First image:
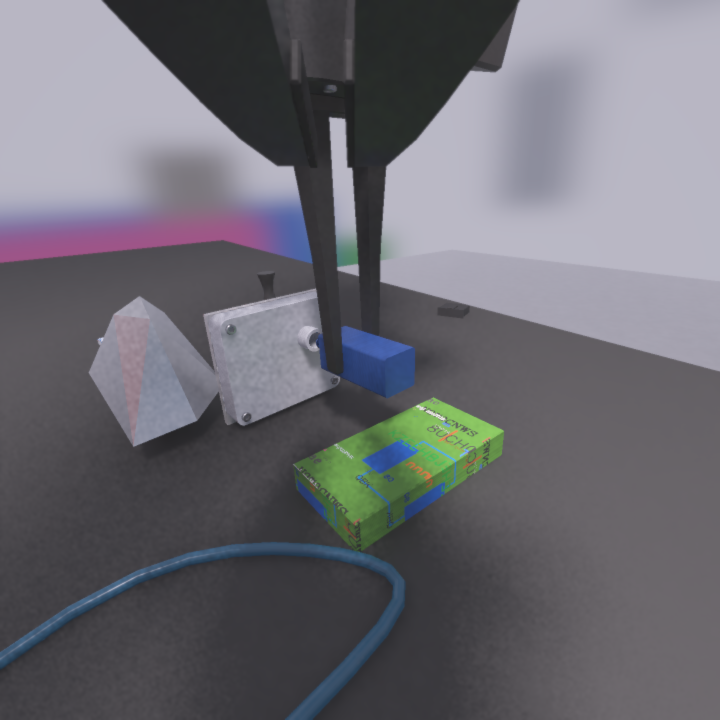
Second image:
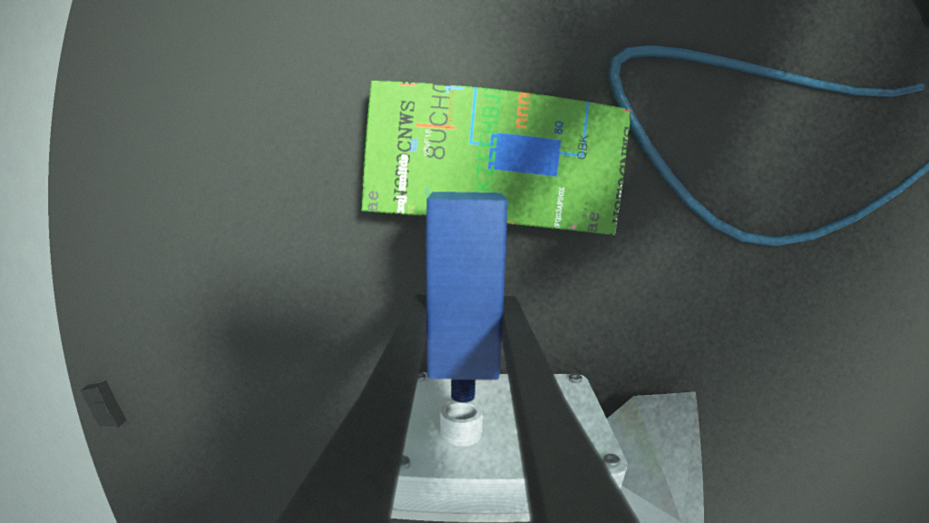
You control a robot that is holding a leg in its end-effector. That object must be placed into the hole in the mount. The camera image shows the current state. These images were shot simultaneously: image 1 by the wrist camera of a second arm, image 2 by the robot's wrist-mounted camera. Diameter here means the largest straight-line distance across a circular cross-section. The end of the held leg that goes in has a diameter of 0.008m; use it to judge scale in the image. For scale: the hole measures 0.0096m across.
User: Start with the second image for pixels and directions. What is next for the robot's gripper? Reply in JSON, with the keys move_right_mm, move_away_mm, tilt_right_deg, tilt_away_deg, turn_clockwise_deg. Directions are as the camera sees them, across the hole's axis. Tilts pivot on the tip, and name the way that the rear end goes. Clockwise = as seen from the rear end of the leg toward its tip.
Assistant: {"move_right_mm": -0.3, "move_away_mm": 0.2, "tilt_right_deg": 0, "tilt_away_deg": 0, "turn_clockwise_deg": 0}

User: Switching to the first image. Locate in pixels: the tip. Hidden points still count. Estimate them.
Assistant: (320, 342)

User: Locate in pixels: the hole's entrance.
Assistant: (315, 340)

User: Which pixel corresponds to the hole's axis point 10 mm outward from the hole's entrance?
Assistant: (325, 344)

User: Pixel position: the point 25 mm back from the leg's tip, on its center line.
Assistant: (348, 352)

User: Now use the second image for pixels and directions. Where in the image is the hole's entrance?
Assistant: (461, 410)

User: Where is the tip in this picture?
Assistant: (462, 397)

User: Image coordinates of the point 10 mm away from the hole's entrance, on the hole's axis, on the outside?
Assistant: (462, 384)

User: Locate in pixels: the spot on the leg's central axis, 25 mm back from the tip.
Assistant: (464, 326)

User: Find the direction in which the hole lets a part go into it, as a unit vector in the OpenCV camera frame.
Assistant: [-0.02, 0.97, 0.25]

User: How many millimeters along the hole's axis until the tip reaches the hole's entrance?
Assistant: 5.5 mm

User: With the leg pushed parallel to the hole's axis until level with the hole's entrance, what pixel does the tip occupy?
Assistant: (462, 411)

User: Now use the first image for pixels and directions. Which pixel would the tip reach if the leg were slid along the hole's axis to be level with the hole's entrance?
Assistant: (315, 340)
